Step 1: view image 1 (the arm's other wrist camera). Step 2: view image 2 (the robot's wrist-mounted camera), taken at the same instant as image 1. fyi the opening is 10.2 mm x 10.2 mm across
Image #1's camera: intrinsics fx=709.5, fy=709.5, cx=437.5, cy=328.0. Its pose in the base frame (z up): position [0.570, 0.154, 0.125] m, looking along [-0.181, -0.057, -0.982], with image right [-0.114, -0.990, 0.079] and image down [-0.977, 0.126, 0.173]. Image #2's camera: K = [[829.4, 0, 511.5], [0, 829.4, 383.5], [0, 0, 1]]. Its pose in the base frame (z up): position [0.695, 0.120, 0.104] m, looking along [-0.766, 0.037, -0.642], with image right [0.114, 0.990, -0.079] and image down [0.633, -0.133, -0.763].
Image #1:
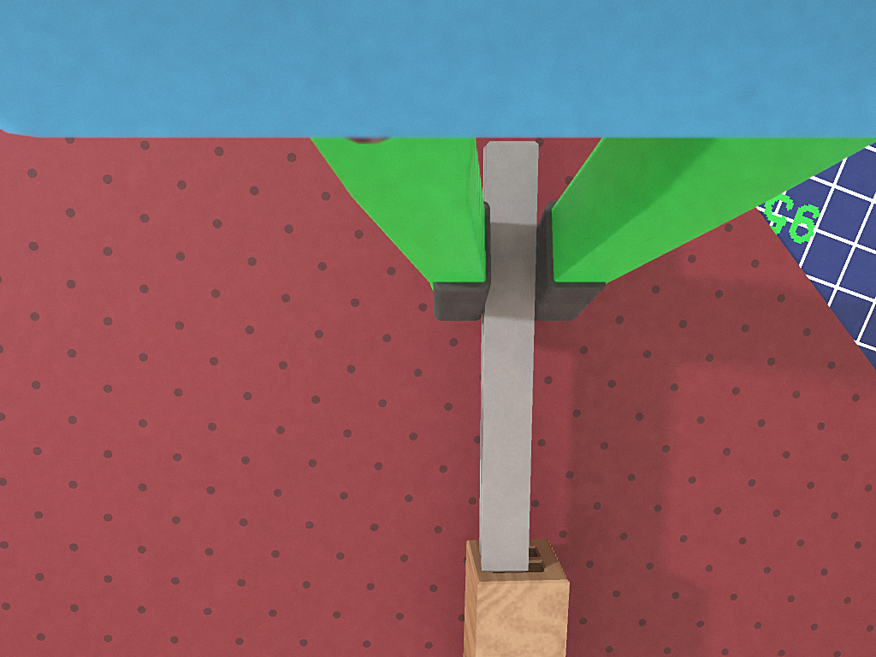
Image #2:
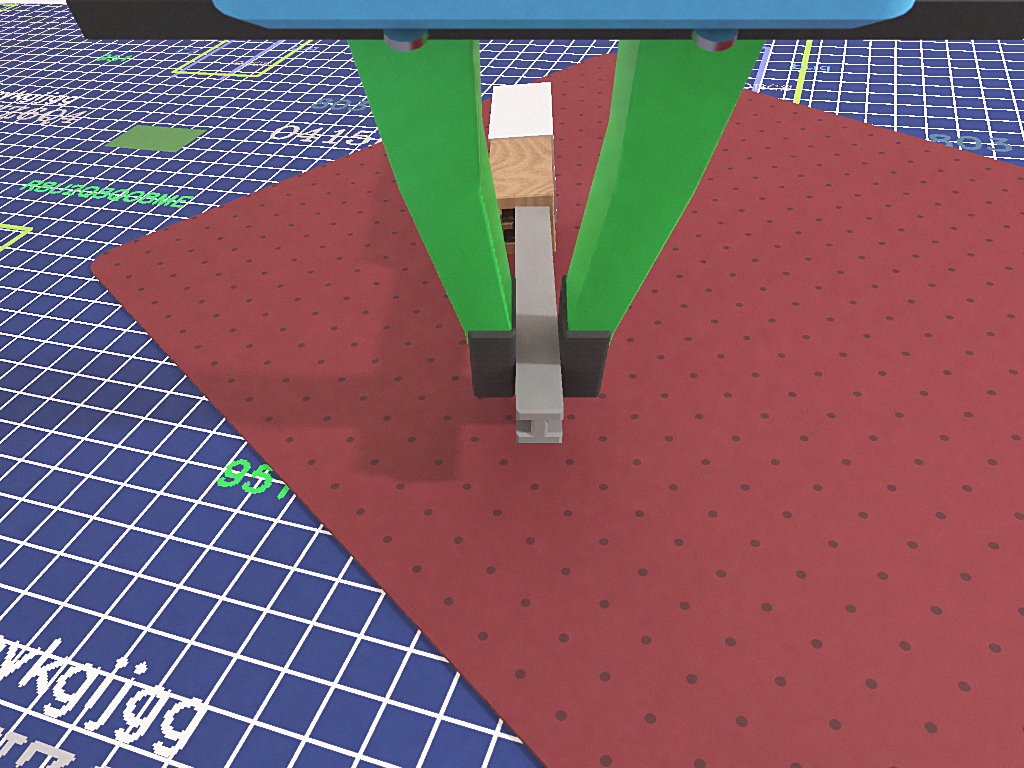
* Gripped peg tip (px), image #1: (502, 561)
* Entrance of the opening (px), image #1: (515, 558)
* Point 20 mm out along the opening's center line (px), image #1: (519, 465)
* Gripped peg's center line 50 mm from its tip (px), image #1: (507, 316)
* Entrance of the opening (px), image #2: (521, 226)
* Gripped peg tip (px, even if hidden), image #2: (531, 220)
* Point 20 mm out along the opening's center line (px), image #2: (520, 265)
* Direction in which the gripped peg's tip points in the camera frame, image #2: [0.00, -0.64, 0.77]
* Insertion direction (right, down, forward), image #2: [0.02, -0.65, 0.76]
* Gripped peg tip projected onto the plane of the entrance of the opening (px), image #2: (531, 220)
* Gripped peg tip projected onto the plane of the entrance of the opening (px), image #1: (502, 563)
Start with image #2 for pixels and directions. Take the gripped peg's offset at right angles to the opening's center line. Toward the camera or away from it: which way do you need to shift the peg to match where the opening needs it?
Away
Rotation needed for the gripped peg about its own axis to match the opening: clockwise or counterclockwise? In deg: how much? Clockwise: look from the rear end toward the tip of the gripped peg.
Counterclockwise, 5 deg
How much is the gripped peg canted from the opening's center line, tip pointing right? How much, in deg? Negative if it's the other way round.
-1
